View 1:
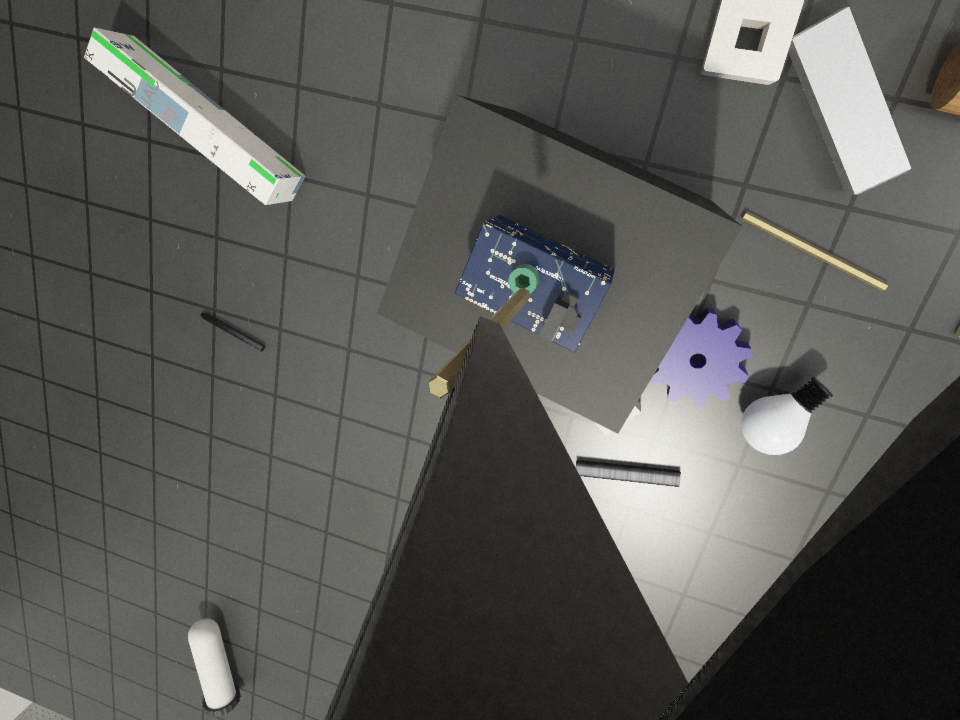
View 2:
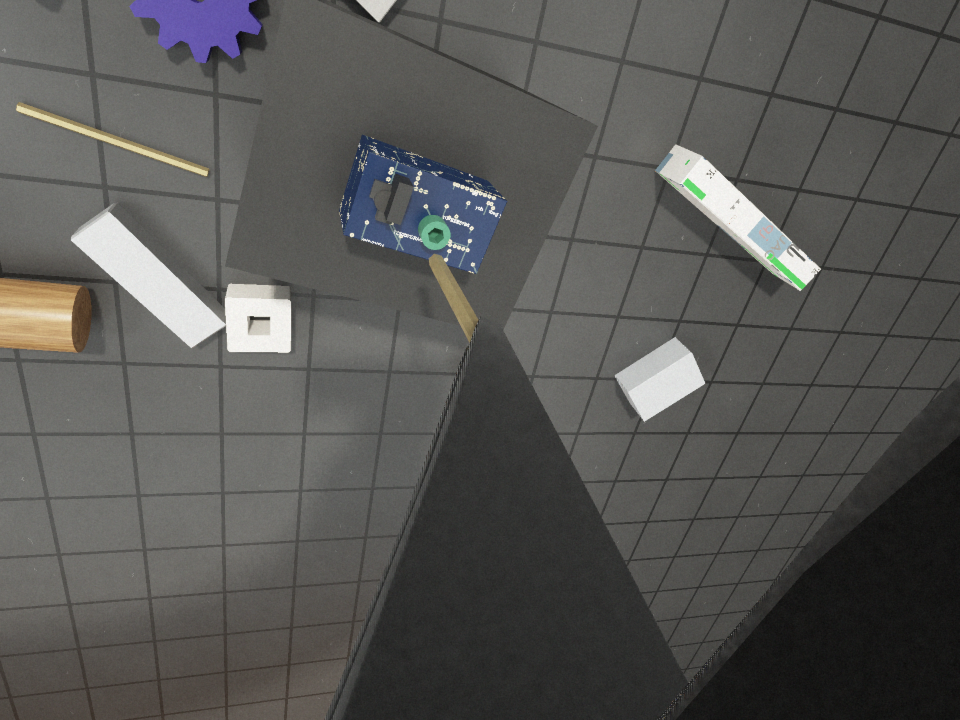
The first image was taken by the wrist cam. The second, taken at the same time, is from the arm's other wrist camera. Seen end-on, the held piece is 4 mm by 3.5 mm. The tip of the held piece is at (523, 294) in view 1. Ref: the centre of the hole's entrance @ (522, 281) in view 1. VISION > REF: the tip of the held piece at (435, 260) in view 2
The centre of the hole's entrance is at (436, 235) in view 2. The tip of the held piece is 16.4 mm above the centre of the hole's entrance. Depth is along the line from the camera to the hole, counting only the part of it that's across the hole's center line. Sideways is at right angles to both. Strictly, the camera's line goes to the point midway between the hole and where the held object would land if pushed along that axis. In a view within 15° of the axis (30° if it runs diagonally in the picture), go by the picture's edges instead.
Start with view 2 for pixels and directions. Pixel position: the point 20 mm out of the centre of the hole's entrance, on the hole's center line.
(451, 263)
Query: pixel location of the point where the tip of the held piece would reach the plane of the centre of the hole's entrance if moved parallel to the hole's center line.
(424, 237)
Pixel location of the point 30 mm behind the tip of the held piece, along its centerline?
(464, 313)
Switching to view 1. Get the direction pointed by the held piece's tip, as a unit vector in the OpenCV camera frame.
[0.27, -0.32, 0.91]
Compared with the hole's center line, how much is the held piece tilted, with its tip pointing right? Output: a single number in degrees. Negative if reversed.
+1
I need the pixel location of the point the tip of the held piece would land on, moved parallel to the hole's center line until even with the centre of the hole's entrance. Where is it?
(533, 281)
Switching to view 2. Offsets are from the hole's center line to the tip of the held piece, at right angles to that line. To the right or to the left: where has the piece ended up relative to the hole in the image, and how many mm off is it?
To the left, 3 mm
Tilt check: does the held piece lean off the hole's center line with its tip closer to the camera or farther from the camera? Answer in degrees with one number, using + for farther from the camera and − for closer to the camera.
-1
